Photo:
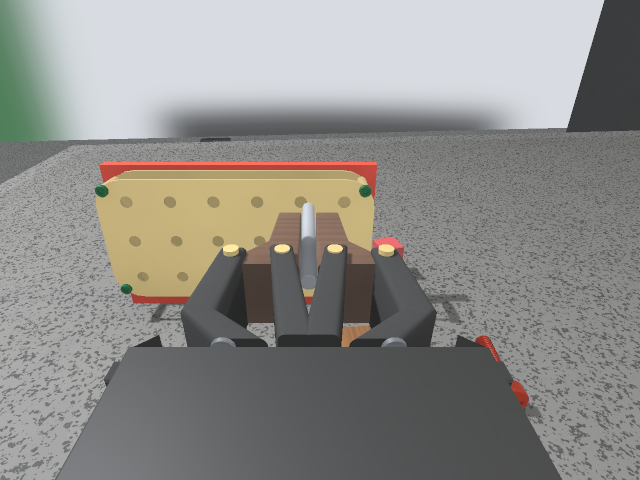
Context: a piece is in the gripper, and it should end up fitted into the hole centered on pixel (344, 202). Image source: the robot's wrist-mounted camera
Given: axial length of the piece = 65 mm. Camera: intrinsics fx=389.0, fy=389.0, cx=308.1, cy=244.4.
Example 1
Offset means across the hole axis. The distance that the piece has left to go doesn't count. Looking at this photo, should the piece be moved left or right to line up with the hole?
It should be moved right.
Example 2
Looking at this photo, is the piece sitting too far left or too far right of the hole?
It's sitting too far left.
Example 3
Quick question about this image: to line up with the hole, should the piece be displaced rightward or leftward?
It should be displaced rightward.
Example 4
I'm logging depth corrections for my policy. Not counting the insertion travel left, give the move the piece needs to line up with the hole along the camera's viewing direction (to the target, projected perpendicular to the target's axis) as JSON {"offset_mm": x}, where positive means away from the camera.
{"offset_mm": 6.9}
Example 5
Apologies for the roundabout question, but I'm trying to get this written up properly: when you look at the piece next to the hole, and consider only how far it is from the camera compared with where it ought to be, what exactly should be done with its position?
Move it farther from the camera
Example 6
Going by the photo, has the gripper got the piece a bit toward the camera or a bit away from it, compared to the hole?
A bit toward the camera, 6.9 mm.
